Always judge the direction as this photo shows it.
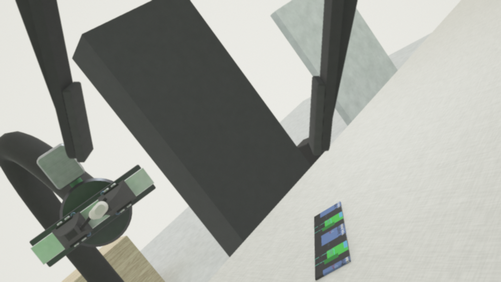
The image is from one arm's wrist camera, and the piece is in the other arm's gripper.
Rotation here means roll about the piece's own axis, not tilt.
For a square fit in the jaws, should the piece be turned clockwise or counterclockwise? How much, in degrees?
16° clockwise
